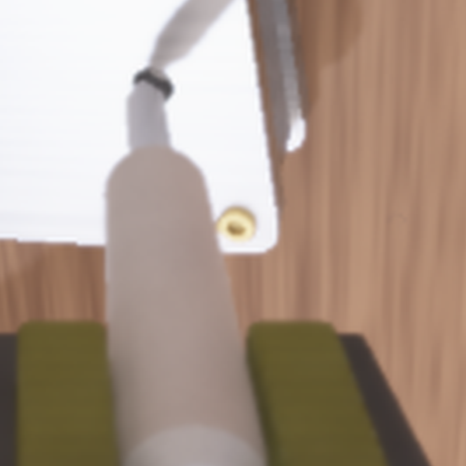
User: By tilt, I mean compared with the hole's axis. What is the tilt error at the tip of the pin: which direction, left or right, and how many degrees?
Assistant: Left, 10.5°
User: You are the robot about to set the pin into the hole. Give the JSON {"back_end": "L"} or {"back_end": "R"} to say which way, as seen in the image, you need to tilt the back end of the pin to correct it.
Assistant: {"back_end": "L"}
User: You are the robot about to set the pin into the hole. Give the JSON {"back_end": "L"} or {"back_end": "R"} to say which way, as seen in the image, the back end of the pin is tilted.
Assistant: {"back_end": "R"}
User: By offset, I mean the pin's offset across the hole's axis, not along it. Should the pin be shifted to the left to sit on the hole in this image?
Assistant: No
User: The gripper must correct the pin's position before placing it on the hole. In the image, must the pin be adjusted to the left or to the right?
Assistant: To the right
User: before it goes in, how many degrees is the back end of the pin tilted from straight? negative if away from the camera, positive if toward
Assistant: +19.3°
